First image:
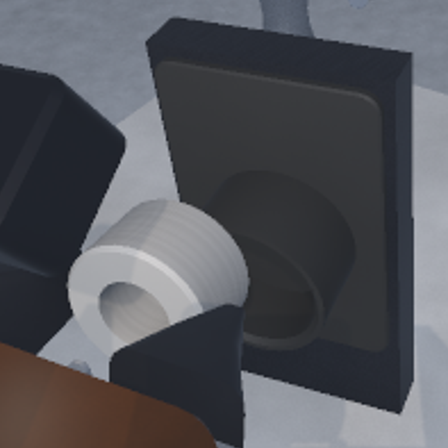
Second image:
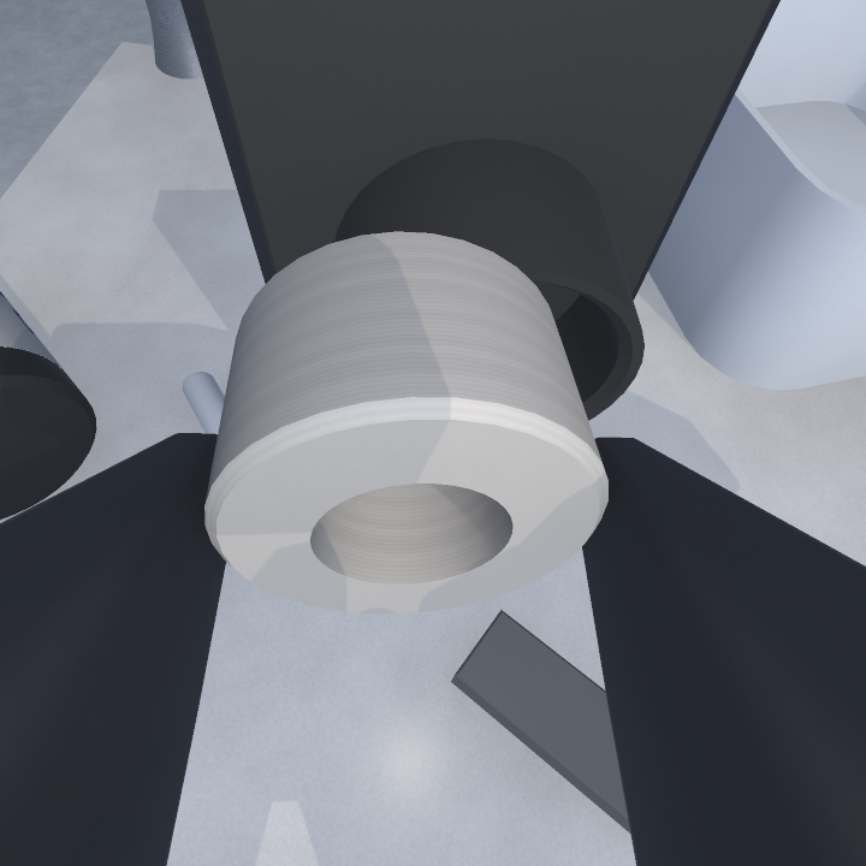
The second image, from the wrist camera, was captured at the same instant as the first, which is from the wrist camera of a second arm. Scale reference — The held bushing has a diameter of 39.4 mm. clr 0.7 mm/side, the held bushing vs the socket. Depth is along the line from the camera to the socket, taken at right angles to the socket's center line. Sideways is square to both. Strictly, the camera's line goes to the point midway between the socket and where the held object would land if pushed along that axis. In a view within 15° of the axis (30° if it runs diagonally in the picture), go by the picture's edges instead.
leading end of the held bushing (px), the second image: (400, 373)
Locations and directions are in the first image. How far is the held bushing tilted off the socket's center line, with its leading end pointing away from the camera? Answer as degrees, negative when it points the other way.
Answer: 8.7
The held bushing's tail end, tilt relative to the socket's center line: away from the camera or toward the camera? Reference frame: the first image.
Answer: toward
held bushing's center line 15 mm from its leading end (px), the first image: (151, 296)
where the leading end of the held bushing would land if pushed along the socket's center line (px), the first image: (195, 244)
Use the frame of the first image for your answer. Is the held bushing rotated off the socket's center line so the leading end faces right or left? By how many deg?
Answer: right, 4.1°
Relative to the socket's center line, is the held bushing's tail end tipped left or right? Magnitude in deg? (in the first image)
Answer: left, 4.1°
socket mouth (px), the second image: (485, 382)
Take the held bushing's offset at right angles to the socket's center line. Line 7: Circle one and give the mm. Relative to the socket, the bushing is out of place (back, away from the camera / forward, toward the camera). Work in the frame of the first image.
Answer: Forward, toward the camera, 5 mm
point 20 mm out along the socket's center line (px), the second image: (502, 503)
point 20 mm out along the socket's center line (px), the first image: (212, 344)
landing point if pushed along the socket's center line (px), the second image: (398, 324)
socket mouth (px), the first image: (245, 291)
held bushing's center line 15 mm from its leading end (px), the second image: (407, 472)
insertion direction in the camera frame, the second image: [-0.07, -0.87, 0.49]
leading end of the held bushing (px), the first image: (181, 263)
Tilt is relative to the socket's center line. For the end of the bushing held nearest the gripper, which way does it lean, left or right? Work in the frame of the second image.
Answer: right
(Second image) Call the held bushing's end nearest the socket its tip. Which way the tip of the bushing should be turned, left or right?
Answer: It should be turned to the right.
